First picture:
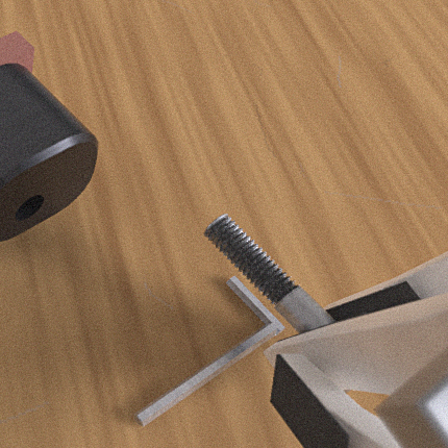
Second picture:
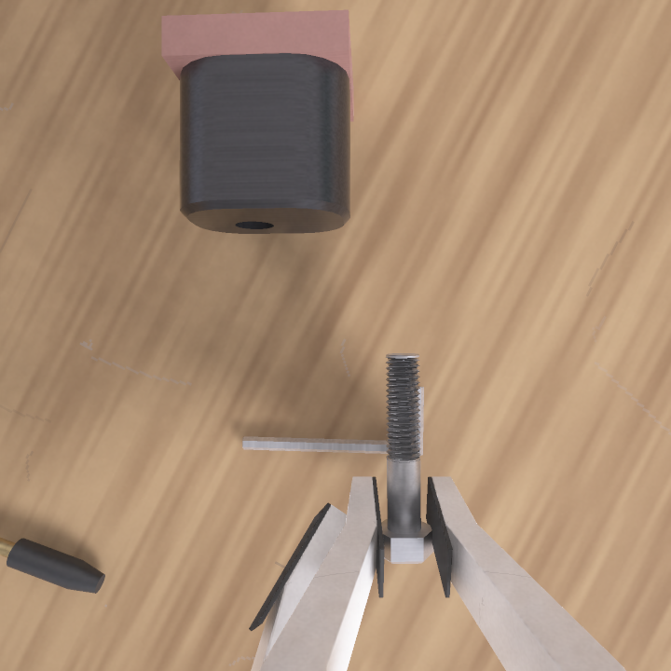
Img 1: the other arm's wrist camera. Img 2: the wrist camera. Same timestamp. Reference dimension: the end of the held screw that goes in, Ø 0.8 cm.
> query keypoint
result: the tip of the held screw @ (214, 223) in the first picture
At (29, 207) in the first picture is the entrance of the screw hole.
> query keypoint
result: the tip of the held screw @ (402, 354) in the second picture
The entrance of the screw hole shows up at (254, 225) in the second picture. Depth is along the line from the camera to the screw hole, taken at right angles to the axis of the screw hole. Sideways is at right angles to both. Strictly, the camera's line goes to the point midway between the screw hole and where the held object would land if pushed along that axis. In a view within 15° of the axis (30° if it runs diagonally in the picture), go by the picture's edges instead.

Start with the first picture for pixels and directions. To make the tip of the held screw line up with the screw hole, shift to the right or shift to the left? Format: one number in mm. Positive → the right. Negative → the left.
-30.7

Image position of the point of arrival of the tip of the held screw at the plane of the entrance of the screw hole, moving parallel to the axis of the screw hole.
(133, 145)

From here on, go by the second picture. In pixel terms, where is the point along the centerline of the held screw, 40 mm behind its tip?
(404, 527)

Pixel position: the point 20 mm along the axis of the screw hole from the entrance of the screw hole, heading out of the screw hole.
(254, 310)

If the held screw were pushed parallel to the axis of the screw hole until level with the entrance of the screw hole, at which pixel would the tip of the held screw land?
(401, 221)

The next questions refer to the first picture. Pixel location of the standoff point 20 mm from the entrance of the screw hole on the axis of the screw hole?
(78, 264)

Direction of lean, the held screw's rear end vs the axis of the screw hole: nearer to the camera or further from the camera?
Further

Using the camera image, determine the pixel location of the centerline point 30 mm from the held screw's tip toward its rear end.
(308, 318)

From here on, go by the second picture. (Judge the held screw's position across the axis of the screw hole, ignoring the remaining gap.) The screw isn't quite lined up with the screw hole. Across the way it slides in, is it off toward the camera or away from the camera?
toward

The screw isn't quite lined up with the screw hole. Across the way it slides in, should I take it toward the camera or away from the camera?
away
